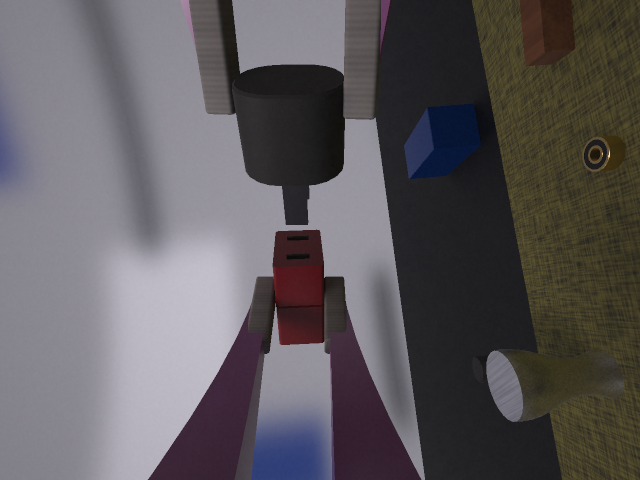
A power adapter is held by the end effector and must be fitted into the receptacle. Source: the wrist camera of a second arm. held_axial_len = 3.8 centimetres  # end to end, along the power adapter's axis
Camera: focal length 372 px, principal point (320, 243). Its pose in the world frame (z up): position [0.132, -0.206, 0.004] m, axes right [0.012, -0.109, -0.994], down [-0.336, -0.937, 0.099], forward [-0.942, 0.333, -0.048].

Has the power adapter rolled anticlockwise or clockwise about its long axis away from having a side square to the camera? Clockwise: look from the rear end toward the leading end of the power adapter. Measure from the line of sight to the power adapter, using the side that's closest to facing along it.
clockwise
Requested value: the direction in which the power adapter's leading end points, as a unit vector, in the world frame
[-0.87, -0.49, 0.03]
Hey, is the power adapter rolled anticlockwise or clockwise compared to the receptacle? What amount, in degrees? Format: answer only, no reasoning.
clockwise, 4 deg
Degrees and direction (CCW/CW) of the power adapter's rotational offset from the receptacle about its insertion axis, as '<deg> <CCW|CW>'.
4 CW
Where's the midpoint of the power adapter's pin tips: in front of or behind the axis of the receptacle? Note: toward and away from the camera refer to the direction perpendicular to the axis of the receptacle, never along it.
in front
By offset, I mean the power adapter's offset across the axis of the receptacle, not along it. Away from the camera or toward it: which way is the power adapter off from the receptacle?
toward
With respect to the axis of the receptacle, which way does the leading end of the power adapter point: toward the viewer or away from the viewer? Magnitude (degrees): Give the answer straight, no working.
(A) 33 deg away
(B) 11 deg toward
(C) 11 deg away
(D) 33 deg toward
C
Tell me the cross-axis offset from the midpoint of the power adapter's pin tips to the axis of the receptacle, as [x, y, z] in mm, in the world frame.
[-8.7, 10.4, 0.3]
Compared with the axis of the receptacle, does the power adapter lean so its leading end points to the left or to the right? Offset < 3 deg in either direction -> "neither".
neither
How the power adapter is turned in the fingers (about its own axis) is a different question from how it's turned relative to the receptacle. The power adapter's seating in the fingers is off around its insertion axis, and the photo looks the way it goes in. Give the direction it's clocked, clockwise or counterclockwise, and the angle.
counterclockwise, 11°
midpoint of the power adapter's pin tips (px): (298, 211)
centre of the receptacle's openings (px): (298, 246)
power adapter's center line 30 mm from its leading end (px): (291, 110)
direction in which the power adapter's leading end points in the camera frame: [0.02, 0.75, 0.66]
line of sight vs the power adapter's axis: 54 deg
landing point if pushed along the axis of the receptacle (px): (300, 268)
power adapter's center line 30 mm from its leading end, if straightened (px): (293, 104)
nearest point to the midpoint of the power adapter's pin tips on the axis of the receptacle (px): (295, 193)
